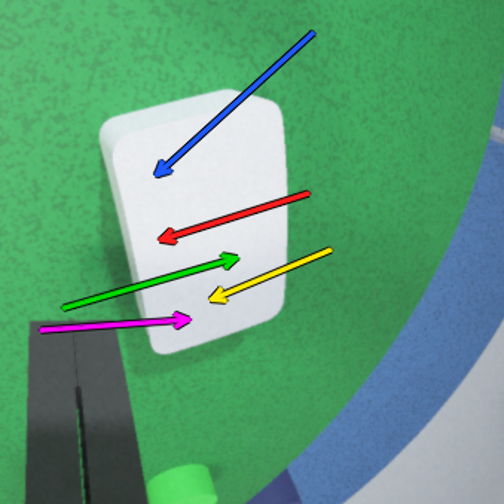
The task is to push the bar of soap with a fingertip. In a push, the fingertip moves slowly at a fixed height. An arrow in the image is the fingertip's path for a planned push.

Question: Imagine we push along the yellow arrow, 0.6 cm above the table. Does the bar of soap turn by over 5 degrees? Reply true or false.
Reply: true
